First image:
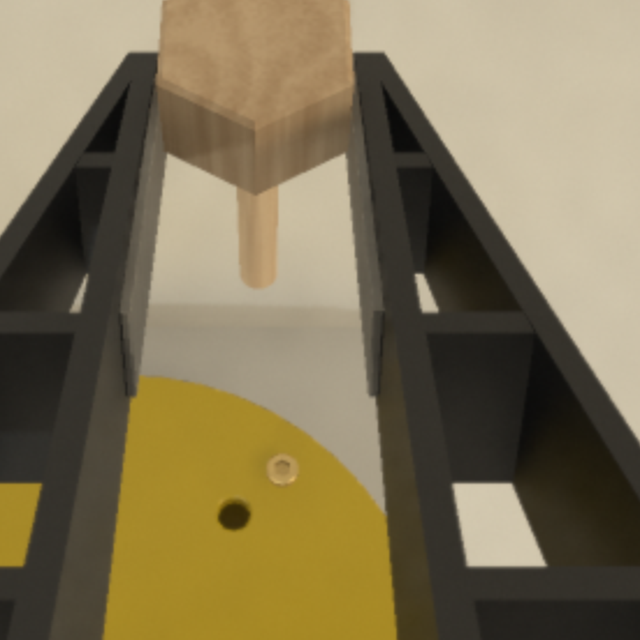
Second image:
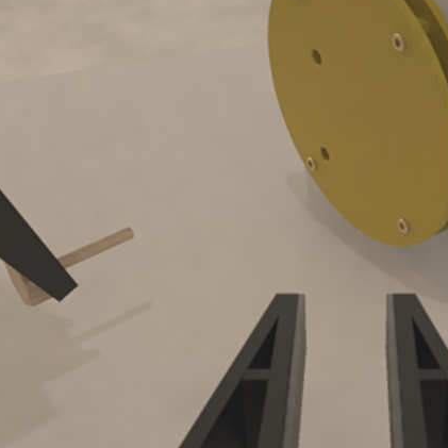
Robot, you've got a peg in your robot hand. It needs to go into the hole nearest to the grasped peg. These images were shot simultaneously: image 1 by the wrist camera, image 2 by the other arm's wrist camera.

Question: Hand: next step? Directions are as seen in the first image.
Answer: Shift the peg 4 mm left. Then push it straight in.
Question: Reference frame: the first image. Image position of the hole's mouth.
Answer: (233, 513)
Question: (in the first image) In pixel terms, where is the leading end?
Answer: (258, 275)
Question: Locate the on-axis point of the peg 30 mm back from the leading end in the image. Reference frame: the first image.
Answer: (256, 108)
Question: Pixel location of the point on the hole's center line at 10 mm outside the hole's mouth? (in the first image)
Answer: (232, 489)
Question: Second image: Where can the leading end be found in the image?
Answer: (131, 231)
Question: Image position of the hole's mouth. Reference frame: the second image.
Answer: (324, 154)
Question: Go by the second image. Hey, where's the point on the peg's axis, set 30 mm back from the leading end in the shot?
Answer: (46, 270)
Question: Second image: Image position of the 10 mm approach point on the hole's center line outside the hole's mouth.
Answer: (301, 164)
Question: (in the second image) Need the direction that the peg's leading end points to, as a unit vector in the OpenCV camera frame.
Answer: [0.79, -0.45, 0.42]
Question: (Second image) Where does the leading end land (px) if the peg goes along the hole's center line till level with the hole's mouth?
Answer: (317, 149)
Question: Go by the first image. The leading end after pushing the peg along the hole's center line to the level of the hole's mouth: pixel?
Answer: (261, 514)
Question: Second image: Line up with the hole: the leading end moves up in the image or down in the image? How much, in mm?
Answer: Down, 3 mm
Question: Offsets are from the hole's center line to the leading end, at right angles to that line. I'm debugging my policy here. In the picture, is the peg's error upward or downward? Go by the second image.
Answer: Upward
